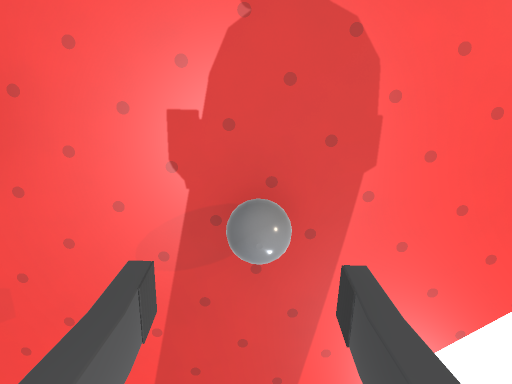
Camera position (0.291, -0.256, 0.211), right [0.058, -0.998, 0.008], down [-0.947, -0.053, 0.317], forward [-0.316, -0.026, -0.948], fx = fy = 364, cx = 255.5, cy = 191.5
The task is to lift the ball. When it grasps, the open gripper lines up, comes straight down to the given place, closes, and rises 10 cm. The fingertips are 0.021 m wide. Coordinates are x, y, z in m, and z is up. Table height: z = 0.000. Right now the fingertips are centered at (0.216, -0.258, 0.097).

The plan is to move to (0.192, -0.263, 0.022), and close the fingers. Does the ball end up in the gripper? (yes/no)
yes

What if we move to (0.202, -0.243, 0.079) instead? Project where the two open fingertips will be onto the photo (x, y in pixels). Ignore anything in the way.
(133, 288) and (290, 292)
